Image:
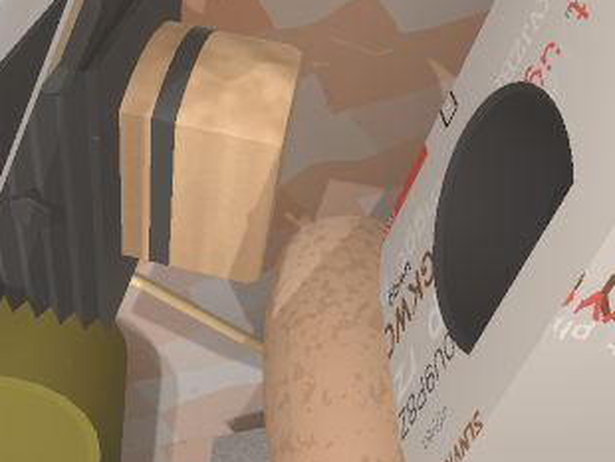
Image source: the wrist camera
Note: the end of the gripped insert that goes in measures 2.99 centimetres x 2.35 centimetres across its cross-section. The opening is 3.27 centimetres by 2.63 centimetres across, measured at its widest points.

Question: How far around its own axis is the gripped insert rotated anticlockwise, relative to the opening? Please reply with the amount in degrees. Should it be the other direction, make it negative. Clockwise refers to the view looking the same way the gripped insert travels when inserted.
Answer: -12.2

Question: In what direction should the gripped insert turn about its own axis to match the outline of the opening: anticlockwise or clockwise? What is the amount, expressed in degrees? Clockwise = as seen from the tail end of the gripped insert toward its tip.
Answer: Anticlockwise, 12.2°

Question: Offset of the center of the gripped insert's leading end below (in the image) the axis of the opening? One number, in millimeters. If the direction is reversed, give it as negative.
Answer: 2.4

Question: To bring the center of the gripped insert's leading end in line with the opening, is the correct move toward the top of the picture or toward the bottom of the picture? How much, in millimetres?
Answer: Up, 2.4 mm

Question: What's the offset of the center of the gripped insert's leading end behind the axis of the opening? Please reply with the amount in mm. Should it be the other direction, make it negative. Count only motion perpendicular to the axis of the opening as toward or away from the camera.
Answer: -1.0

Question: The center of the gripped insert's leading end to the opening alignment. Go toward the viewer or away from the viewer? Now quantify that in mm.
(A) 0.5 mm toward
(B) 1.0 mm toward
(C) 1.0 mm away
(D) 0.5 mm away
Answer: C

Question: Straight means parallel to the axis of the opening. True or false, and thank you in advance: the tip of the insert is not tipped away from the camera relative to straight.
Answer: True

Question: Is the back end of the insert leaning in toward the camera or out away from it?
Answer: away

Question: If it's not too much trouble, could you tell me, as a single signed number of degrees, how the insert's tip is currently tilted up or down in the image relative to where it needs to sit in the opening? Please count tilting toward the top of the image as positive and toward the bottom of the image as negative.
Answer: +4.6°

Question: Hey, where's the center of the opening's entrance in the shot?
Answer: (491, 209)

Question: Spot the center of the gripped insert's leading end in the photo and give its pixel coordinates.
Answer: (281, 166)

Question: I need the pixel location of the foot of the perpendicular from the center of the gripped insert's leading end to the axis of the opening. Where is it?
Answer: (285, 146)

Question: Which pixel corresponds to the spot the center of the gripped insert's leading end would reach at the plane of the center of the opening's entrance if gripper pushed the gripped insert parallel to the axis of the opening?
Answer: (491, 229)

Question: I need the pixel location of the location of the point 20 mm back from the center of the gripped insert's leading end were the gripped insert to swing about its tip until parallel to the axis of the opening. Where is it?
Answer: (125, 119)

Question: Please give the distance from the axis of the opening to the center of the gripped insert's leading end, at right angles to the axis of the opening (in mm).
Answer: 2.6 mm
